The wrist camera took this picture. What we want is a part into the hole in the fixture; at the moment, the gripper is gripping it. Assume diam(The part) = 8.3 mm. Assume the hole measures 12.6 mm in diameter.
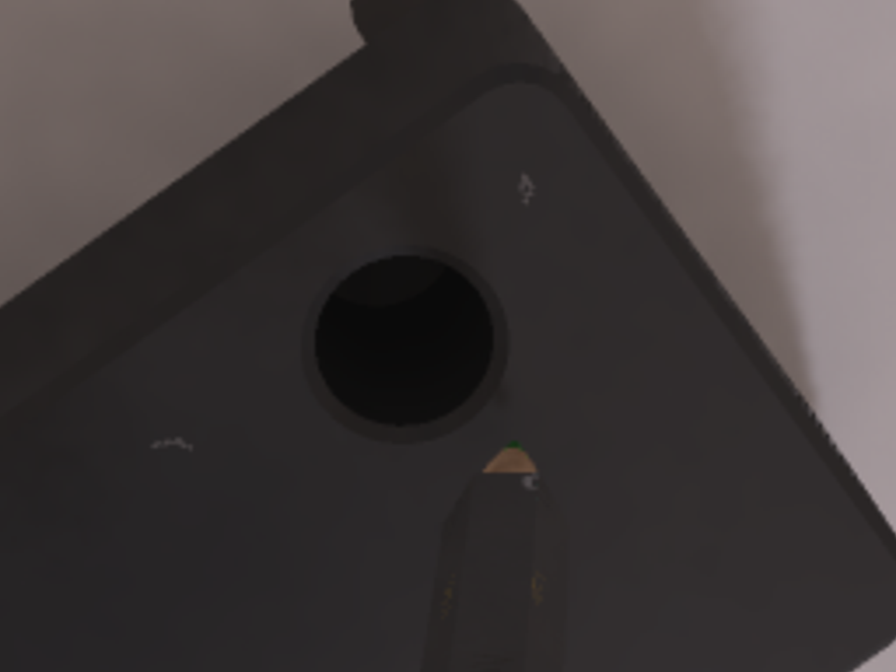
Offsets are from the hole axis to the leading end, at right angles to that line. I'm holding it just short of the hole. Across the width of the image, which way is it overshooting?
To the right.
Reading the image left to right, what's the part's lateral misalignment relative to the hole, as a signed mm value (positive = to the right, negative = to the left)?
+5.3 mm
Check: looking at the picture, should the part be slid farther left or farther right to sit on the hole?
Farther left
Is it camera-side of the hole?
No.
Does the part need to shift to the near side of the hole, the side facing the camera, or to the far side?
near
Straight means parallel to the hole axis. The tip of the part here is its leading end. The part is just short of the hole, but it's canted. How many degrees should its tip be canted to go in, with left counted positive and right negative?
+9°
